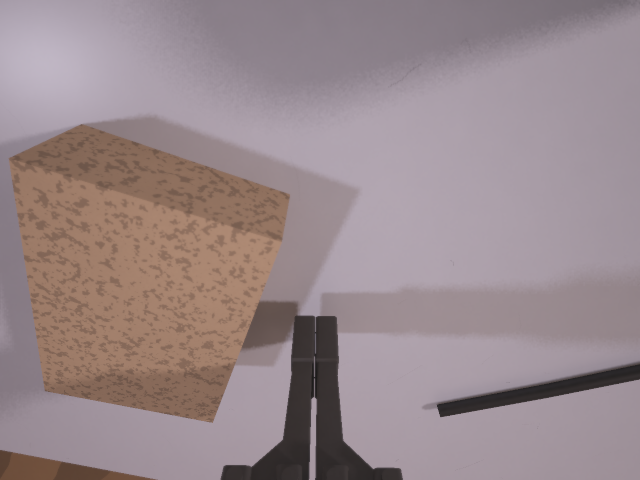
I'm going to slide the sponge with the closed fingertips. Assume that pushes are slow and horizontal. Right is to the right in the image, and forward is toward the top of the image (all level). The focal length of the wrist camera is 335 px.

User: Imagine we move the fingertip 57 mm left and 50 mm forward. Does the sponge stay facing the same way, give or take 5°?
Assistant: No.

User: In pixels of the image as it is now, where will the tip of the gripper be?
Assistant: (154, 242)

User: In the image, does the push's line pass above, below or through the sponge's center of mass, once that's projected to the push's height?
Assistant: Above it
